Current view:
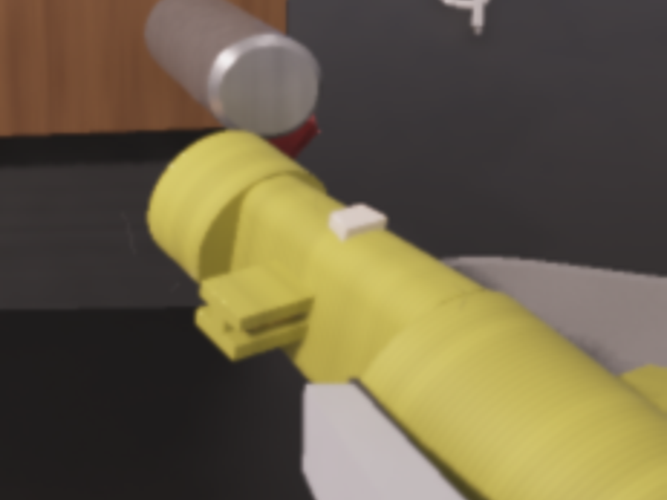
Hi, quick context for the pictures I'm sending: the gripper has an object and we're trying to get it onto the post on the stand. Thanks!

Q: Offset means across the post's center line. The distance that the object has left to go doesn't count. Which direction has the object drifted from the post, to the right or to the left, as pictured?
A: It has drifted to the left.

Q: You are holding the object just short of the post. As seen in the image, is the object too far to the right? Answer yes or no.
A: No

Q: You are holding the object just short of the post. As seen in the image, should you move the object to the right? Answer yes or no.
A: Yes

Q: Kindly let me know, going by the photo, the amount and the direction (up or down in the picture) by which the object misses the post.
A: Down, 13 mm

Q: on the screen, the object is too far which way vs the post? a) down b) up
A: a

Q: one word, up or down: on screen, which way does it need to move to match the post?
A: up

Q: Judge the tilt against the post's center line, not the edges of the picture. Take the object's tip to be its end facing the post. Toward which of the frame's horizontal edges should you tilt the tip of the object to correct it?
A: Toward the bottom edge

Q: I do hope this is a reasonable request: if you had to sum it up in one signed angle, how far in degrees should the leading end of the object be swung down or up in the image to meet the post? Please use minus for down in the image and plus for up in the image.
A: -12.2°

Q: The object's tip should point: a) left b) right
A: b

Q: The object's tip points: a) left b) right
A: a
